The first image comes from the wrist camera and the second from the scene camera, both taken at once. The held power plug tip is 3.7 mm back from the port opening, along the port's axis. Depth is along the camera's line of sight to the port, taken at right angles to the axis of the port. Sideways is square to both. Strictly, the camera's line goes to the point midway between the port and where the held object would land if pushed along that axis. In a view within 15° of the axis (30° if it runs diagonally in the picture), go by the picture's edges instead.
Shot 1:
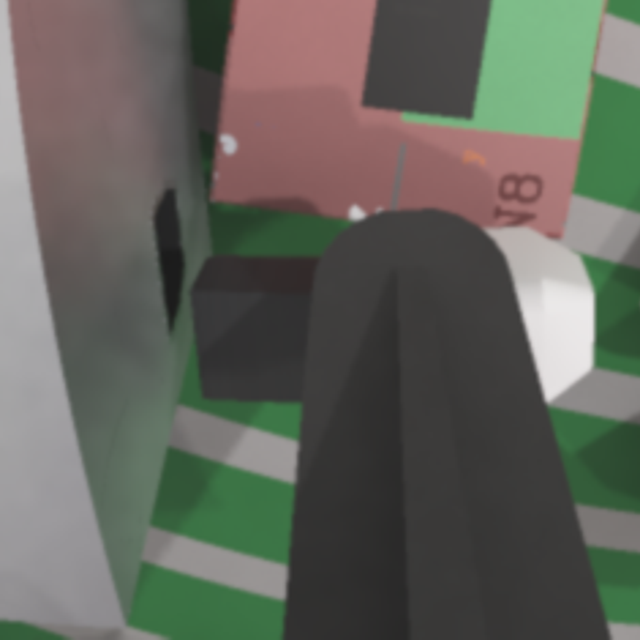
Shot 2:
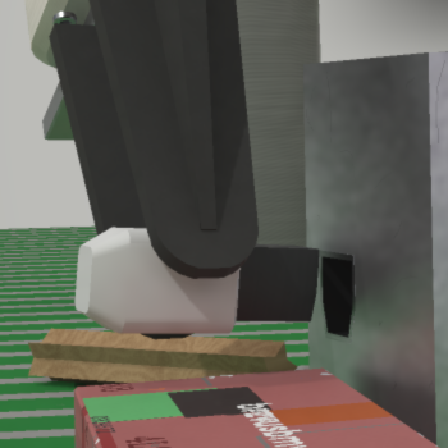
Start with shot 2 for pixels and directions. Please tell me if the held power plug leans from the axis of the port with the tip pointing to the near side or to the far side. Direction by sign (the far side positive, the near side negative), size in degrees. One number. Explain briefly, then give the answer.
Tip at (304, 283)
30 mm back along its center line: (156, 280)
If it were straight, that would be at (157, 294)
The difference has a component of 0.9 px to the far side
At about 1.6 px/mm, that's 0.9 / 1.6 = 0.6 mm
Its rear end leans asin(0.6 / 30) = 1° that way, so its tip points to the near side
Answer: -1

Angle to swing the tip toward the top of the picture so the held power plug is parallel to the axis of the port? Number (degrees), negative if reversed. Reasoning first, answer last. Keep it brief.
Tip at (304, 283)
30 mm back along its center line: (156, 280)
If it were straight, that would be at (157, 294)
The difference has a component of 14.5 px toward the top of the picture
At about 5.23 px/mm, that's 14.5 / 5.23 = 2.8 mm
Its rear end leans asin(2.8 / 30) = 5° that way, so its tip points toward the bottom of the picture
Answer: 5

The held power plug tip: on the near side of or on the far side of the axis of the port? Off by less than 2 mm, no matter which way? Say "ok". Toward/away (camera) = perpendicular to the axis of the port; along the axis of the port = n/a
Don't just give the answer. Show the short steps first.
Shot 2: tip at (304, 283), port at (337, 296)
Shot 1: tip at (207, 316), port at (171, 251)
Let g be the gap along the axis, d the offset away from shot 2's camera, and s the offset downward in shot 2
s ≈ -3.2 mm
In shot 2 it looks 6.3 mm out along the axis: 0.92 g + 0.39 d = 6.3
In shot 1 it looks 7.9 mm across the axis (down is positive): 0.87 d - 0.5 s = 7.9
Solving: g = 3.8 mm, d = 7.2 mm
Answer: Far side

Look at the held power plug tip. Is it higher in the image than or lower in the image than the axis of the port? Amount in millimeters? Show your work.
Tip at (304, 283), port at (337, 296)
Gap along the axis ≈ 3.7 mm
Pushed straight in, it lands at (322, 281)
Its miss has a component of 16.1 px toward the top of the picture
Scale that way ≈ 5.0 px/mm
Offset = 16.1 / 5.0 = 3.2 mm
Answer: Higher, 3.2 mm

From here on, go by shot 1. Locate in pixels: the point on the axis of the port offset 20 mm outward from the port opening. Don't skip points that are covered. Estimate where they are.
(340, 244)

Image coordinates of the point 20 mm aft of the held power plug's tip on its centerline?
(378, 320)

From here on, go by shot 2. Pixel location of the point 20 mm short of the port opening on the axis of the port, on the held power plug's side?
(240, 304)

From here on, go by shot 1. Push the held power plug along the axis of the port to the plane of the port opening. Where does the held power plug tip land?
(176, 317)

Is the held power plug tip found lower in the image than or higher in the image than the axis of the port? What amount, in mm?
Lower, 7.9 mm

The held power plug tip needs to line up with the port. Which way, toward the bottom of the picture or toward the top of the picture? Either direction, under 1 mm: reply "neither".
Up
